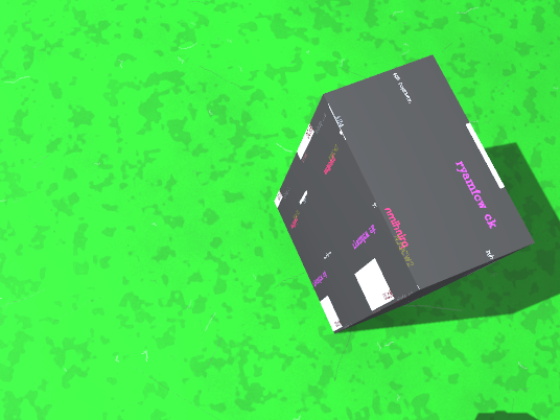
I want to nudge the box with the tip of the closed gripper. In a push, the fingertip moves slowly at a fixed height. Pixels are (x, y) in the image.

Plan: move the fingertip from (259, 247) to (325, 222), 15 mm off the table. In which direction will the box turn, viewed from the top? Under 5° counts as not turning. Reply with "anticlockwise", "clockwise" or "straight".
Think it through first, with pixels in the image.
In the image, it goes mostly right.
The center of mass is at (375, 217). Projected to the push's height, it's at (350, 241).
The push's line passes above the center of mass.
Pushing right, above the center of mass, turns it clockwise.
Answer: clockwise
